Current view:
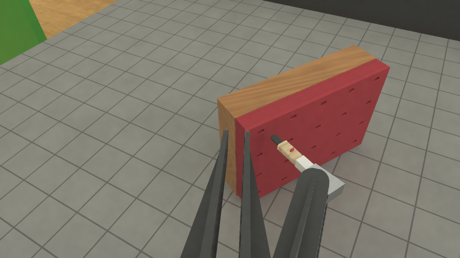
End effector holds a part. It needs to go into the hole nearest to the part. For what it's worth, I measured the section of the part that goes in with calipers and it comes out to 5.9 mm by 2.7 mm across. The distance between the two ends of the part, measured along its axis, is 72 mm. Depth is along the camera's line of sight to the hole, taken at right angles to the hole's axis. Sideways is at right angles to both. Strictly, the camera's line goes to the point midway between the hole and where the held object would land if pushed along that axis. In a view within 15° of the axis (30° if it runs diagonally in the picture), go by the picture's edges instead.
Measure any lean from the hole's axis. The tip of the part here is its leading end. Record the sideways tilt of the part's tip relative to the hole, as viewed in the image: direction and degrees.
Left, 3°

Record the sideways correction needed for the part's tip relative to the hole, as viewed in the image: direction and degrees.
Right, 3°

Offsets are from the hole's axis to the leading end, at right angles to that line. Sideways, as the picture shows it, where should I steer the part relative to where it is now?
Further left

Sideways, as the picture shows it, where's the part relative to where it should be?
Too far right
